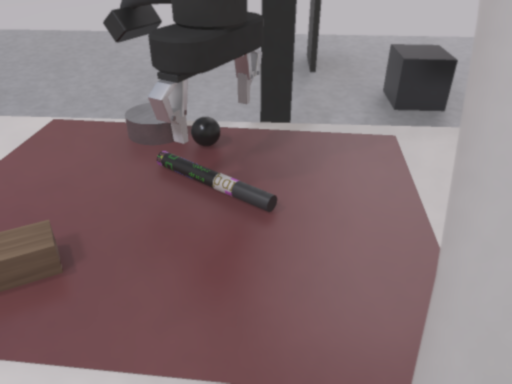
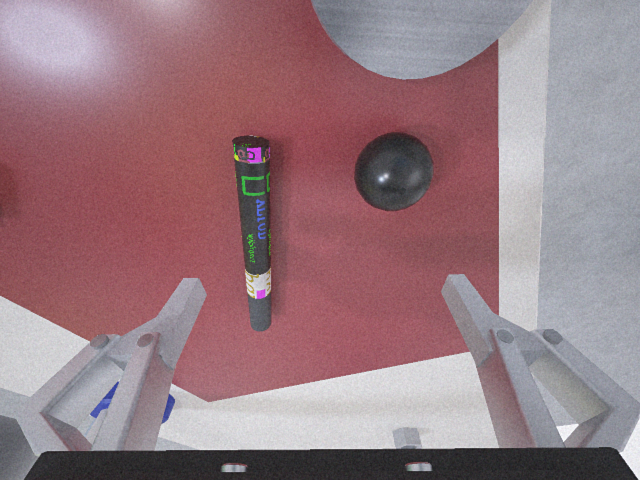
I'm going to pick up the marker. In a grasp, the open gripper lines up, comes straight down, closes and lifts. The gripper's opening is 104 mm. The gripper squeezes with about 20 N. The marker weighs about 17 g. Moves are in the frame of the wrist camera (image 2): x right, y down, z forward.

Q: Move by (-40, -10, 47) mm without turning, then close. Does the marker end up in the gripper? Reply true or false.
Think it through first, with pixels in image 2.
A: Open fingertips: (173, 257) and (341, 254)
Their height above the table: 7 mm
Way in: clear.
The fingers overlap it by 9 mm from their tips.
Width at the pads: 17 mm
Once gripped, the pads press on it head-on.
Weight: about 17 g
Center of mass: (257, 257), 1 mm horizontally from the middle of where it's gripped
The pads can hold that.
Answer: true
